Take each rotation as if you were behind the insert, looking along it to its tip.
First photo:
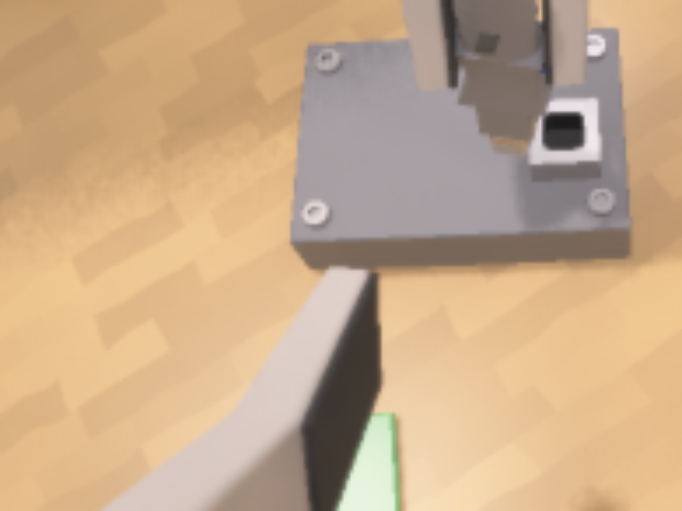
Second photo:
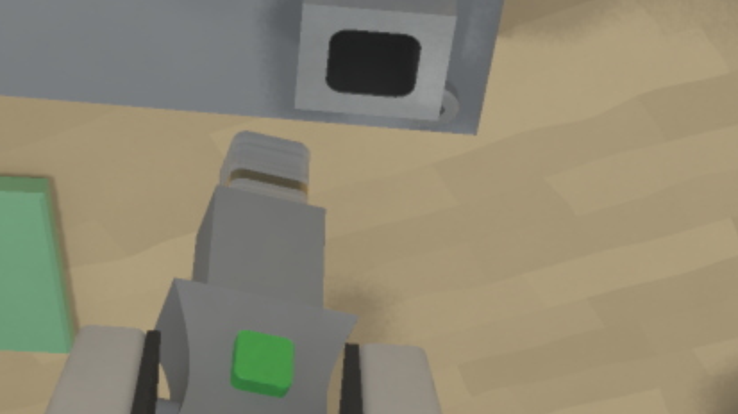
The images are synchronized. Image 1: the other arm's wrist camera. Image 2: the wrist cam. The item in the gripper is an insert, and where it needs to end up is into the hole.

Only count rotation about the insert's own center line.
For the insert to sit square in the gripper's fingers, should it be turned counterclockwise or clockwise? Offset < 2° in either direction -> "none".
Counterclockwise
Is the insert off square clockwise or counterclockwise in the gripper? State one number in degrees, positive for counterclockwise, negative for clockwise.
-13
